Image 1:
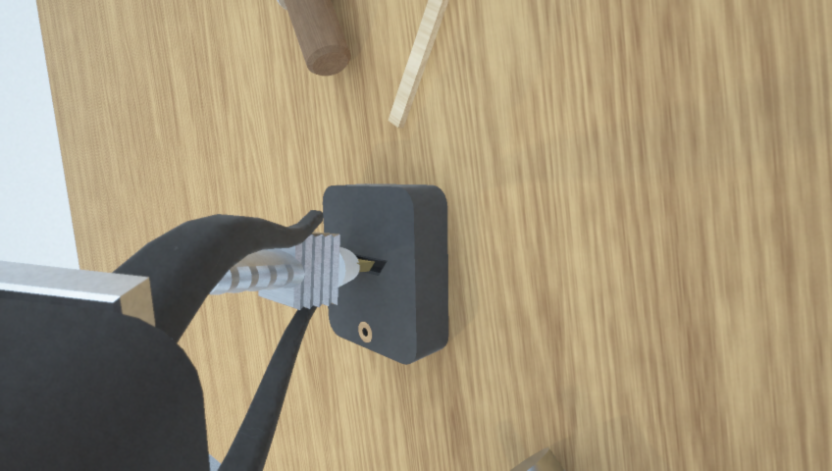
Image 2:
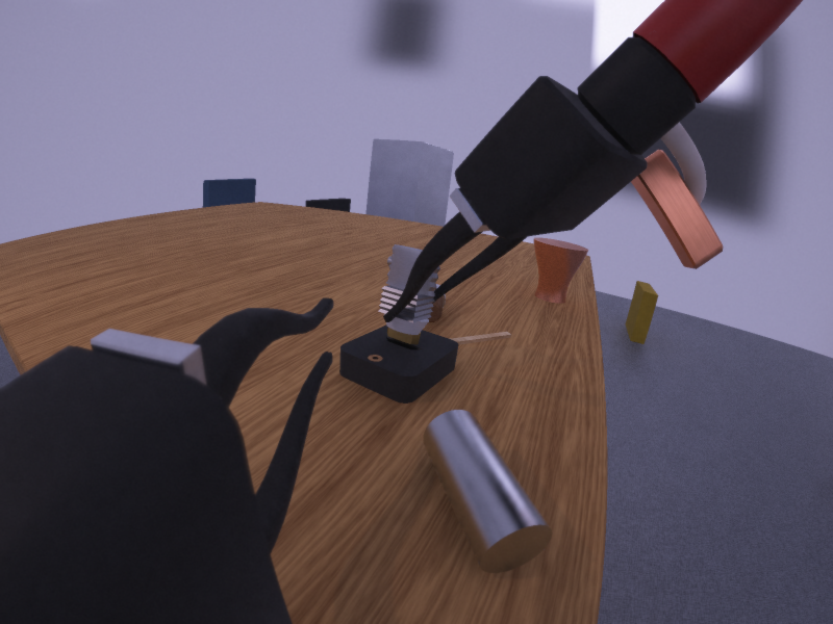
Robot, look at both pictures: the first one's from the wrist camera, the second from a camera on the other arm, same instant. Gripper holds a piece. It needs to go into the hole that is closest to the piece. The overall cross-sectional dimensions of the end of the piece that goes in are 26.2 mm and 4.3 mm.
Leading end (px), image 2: [400, 339]
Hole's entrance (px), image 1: [362, 263]
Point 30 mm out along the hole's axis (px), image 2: [406, 303]
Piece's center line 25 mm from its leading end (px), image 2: [406, 305]
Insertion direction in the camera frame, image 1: [0.70, -0.12, 0.70]
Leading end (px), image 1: [355, 263]
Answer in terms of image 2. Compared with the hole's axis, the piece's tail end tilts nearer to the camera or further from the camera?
Further
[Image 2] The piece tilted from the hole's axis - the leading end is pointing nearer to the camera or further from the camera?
Nearer
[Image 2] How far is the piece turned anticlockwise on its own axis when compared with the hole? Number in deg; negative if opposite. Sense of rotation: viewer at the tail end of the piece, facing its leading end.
1.8
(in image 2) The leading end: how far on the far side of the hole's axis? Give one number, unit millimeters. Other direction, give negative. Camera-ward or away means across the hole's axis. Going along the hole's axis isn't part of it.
1
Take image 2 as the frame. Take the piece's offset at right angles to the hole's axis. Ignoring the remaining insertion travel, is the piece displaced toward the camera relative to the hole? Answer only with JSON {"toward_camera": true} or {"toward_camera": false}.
{"toward_camera": false}
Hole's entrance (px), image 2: [401, 343]
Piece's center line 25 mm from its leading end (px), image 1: [303, 266]
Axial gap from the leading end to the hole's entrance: 3 mm
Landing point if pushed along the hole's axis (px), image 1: [360, 262]
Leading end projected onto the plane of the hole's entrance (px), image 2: [400, 343]
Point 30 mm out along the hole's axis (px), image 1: [299, 277]
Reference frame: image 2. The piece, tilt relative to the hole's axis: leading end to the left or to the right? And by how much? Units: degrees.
4.0° left
